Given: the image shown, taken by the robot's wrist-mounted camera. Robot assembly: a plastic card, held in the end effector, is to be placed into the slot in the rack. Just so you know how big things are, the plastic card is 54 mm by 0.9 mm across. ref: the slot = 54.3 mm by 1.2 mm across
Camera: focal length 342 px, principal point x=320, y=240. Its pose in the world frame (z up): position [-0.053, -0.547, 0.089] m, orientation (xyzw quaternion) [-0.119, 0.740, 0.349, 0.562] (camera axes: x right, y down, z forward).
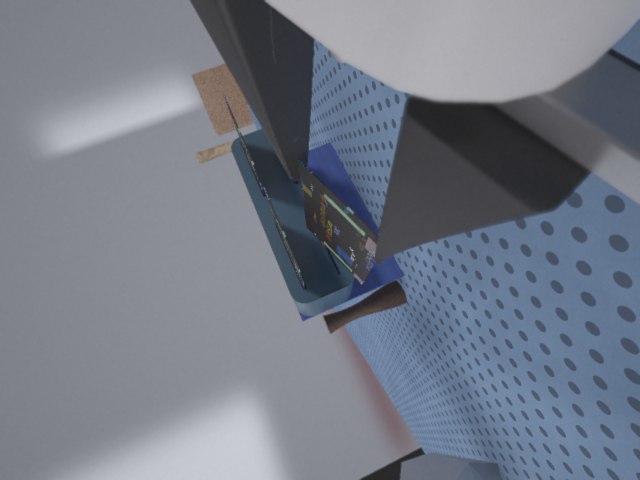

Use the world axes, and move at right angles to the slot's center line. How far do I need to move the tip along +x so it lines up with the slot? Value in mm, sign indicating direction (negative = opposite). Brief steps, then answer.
Move right ≈ -6.9 mm, along [-0.35, 0.19, -0.92]
Move farther from the camera ≈ 15.0 mm, along [0.81, -0.43, -0.40]
x: -6.9 × -0.35 + 15.0 × 0.81 = 14.6 mm
Answer: 14.6

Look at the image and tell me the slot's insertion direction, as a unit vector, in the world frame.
[0.47, 0.88, 0.00]

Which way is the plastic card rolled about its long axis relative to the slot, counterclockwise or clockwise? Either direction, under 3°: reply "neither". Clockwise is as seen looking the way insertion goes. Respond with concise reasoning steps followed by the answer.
Across its tip, its midline runs from x=308, y=228 to x=360, y=282
Matched to the slot, that would run from x=318, y=221 to x=350, y=289
So it's rolled about 19° counterclockwise
Answer: counterclockwise

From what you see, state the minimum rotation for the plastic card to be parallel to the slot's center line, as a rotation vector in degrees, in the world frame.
[0, 0, 4]

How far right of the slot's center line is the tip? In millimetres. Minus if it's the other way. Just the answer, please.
6.9

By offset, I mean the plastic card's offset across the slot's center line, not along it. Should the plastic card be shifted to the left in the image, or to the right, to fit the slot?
It should be shifted to the left.

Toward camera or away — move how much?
15.0 mm away from the camera.

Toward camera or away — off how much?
15.0 mm toward the camera.

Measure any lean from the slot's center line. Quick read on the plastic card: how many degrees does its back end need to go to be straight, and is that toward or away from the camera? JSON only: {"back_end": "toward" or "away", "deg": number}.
{"back_end": "away", "deg": 4}

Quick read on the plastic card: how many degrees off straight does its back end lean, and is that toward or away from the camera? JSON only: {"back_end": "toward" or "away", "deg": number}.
{"back_end": "toward", "deg": 4}
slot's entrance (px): x=323, y=240
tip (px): x=333, y=254
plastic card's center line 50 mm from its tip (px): x=336, y=228
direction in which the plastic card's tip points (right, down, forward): [0.01, 0.31, 0.95]
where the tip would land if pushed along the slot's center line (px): x=333, y=260
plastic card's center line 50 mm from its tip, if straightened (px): x=334, y=223
